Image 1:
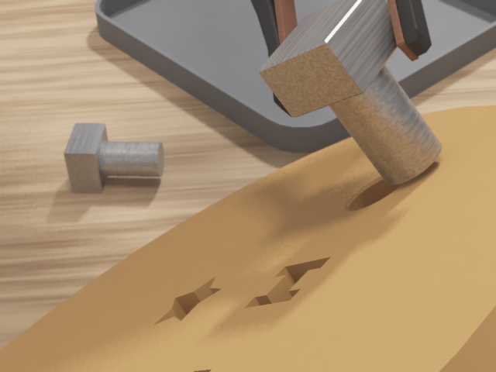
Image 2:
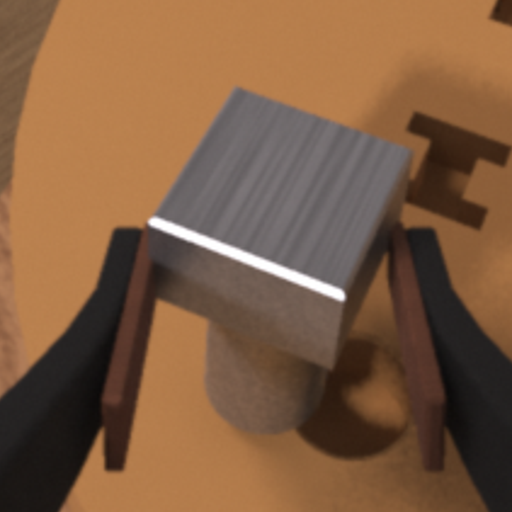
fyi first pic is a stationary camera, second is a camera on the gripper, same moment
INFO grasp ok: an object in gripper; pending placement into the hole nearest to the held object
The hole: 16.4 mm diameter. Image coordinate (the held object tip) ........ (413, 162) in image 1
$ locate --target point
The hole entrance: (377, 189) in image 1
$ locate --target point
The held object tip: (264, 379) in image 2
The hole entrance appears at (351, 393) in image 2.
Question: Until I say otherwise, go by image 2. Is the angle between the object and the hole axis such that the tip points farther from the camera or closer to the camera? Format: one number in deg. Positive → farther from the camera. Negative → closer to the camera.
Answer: -8.3

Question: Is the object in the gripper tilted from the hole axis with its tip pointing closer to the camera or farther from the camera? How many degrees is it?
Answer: Closer, 8.3 degrees

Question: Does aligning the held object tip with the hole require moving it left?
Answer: No

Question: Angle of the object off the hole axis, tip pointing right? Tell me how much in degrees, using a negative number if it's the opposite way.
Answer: -1.4
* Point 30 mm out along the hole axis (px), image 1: (312, 83)
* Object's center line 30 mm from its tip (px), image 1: (339, 61)
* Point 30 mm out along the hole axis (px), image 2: (369, 285)
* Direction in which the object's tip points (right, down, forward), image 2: [-0.07, 0.73, 0.68]
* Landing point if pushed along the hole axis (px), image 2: (264, 387)
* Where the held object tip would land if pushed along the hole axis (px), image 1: (418, 171)
